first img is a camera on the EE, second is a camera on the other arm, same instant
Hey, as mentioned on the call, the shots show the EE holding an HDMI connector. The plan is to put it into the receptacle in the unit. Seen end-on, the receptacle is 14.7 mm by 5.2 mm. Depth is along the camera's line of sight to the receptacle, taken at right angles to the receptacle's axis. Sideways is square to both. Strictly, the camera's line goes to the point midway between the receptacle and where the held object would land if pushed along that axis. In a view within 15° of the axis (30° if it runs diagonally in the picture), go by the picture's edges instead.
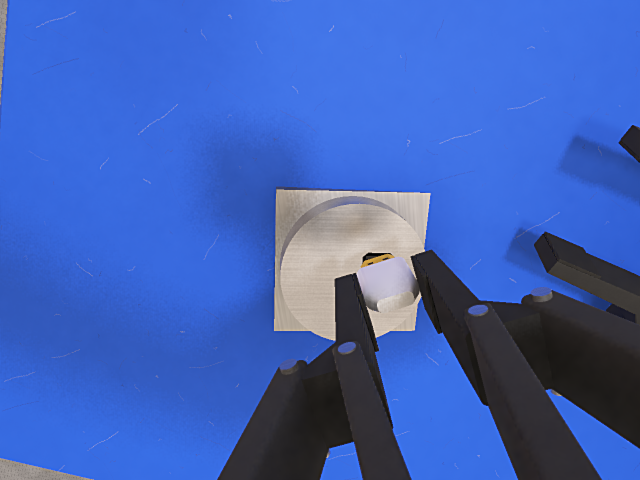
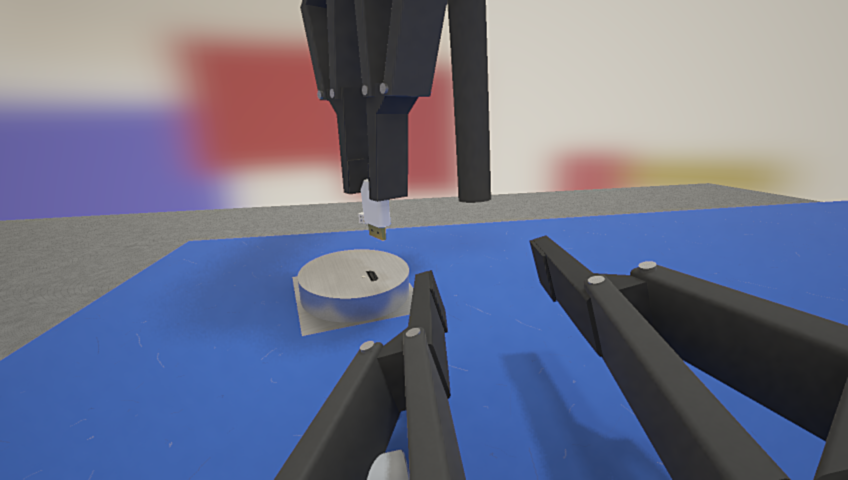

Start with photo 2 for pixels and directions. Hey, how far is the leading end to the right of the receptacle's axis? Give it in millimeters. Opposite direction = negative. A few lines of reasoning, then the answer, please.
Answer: Leading end at (378, 237), receptacle at (372, 275)
Gap along the axis ≈ 22.0 mm
Pushed straight in, it lands at (380, 270)
Its miss has a component of 7.9 px right
Scale that way ≈ 1.65 px/mm
Offset = 7.9 / 1.65 = 4.8 mm
=> 4.8
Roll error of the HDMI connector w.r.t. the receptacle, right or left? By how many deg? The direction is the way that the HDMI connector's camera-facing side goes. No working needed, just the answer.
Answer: 20° right
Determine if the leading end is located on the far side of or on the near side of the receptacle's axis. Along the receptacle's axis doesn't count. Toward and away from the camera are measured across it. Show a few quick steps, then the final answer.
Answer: Photo 2: leading end at (378, 237), receptacle at (372, 275)
Photo 1: leading end at (377, 261), receptacle at (378, 258)
Let g be the gap along the axis, d the offset away from photo 2's camera, and s the offset to the right in photo 2
s ≈ 4.8 mm
In photo 2 it looks 22.8 mm out along the axis: 0.89 g + 0.45 d = 22.8
In photo 1 it looks 1.0 mm out along the axis: 0.39 g - 0.67 d - 0.62 s = 1.0
Solving: g = 22.1 mm, d = 6.9 mm
=> far side
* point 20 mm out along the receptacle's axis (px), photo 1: (388, 274)
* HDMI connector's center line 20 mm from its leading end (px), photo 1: (387, 283)
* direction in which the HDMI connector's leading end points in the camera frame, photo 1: [-0.06, -0.37, 0.93]
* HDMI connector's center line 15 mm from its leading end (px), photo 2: (376, 213)
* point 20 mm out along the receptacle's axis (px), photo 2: (371, 245)
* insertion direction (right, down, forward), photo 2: [-0.01, 0.93, 0.37]
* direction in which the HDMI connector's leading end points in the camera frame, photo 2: [0.05, 0.93, 0.37]
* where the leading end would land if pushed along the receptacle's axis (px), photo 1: (367, 244)
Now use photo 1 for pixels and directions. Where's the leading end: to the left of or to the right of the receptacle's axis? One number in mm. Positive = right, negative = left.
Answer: -1.3
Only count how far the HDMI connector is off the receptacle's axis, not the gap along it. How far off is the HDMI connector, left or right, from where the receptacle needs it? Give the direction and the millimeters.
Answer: 1.3 mm left
